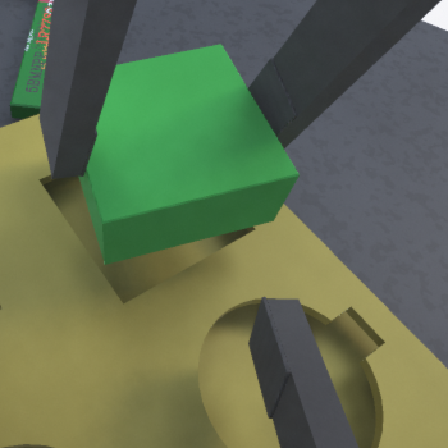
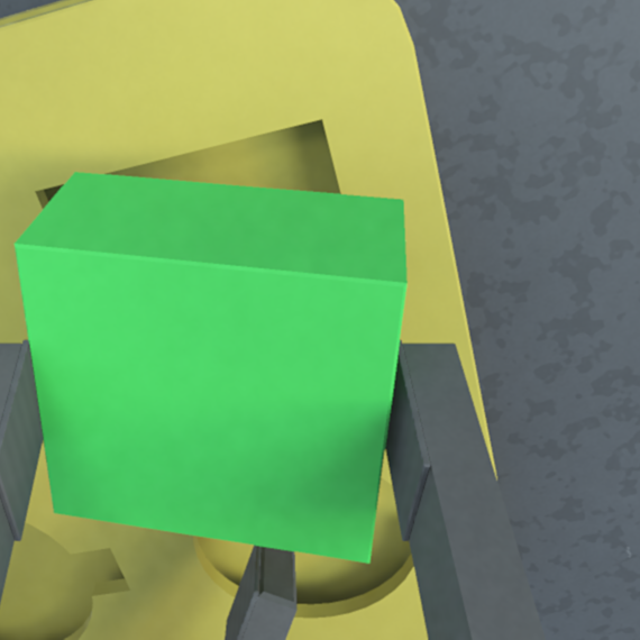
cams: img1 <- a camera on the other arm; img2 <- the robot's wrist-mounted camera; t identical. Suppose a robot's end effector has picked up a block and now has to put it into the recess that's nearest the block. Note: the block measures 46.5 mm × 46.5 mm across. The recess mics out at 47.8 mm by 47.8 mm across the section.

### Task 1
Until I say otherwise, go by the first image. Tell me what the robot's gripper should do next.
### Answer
Swing the block's rear end 4° right and 5° to the far side, pivoting on its leading end. Turn it 17° counterclockwise, as seen from its rear end. Move the block 2.5 mm left and 2.7 mm to the near side. Then push it straight in.
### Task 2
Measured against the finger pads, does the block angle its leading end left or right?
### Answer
Right
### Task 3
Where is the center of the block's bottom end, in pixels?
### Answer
(162, 173)
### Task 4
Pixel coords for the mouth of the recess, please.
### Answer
(145, 204)
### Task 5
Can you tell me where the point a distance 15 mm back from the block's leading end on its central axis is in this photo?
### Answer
(167, 138)
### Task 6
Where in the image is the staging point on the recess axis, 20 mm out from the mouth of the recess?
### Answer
(156, 160)
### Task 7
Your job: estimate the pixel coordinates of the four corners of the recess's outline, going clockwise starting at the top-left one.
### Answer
(38, 179), (162, 128), (255, 229), (123, 304)
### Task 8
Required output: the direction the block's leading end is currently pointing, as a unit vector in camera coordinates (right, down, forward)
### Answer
[0.01, 0.51, 0.86]
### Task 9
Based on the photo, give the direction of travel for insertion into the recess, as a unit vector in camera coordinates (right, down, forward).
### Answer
[-0.09, 0.57, 0.82]
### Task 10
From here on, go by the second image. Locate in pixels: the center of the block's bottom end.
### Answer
(233, 319)
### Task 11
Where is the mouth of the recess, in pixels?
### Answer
(216, 283)
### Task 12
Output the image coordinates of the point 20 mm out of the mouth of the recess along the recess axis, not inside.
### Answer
(205, 354)
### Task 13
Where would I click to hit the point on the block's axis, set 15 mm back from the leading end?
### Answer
(213, 383)
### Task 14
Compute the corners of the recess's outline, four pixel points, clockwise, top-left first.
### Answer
(34, 191), (322, 118), (385, 368), (131, 416)
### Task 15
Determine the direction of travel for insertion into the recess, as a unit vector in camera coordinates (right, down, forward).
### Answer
[0.07, -0.43, 0.90]
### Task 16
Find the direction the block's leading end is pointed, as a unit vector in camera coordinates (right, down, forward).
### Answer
[0.18, -0.46, 0.87]
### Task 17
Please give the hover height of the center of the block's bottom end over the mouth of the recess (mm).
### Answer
12.4 mm
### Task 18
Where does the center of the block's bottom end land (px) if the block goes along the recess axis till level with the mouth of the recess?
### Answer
(237, 278)
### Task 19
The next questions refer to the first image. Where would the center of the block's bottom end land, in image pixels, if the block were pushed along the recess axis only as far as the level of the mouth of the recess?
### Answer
(155, 199)
